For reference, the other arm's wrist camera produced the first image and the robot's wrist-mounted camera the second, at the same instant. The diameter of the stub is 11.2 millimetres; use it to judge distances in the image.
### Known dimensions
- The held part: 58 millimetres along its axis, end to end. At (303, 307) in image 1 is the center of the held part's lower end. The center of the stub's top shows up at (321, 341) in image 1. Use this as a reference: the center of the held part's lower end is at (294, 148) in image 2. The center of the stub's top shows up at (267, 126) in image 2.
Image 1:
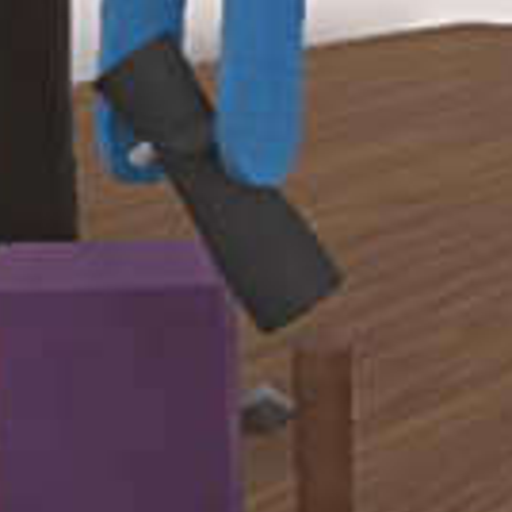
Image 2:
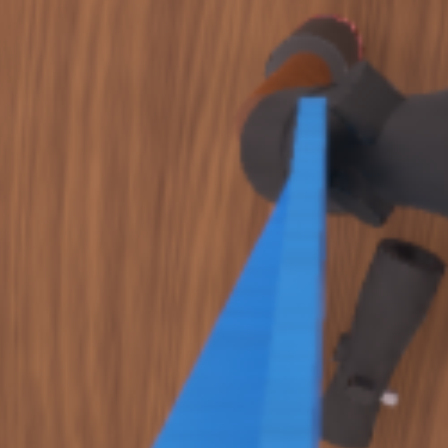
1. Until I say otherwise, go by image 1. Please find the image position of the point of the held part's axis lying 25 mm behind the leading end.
(229, 199)
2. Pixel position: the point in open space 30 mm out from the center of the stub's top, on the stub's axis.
(317, 185)
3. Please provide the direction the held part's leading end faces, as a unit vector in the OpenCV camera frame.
[0.57, 0.82, 0.04]
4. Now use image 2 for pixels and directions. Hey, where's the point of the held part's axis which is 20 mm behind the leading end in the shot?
(352, 149)
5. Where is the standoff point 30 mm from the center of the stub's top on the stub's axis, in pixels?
(232, 170)
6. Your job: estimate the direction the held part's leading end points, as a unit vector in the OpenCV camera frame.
[-0.45, 0.10, 0.89]
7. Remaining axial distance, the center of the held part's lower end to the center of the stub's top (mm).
5.4 mm
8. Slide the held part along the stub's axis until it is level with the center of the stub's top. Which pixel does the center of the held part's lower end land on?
(298, 140)
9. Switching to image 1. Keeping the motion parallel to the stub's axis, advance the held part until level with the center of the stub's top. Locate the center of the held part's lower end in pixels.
(304, 334)
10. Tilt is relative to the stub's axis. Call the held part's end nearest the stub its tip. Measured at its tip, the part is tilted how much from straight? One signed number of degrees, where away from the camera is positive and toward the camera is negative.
-9°
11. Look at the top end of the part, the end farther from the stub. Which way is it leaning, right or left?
Left
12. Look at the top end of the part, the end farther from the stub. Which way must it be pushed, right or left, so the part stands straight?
Right
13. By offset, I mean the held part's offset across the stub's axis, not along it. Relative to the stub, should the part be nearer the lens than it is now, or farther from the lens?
Nearer
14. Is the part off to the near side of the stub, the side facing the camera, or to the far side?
far
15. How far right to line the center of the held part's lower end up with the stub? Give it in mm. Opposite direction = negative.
3.2
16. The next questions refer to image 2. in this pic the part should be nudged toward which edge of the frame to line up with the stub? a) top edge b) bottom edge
a
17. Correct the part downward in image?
No
